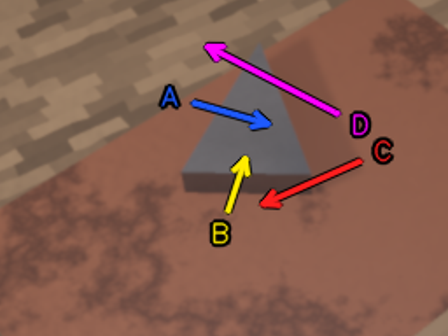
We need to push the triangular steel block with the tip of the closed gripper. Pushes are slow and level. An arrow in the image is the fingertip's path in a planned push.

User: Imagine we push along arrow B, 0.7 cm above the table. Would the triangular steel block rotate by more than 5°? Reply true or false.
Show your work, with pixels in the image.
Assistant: The push goes from (228, 211) to (245, 158).
In the image, it goes mostly up.
The center of mass is at (252, 137).
The push's line passes through the center of mass.
Pushing up, through the center of mass, slides it with almost no turn.
Answer: false
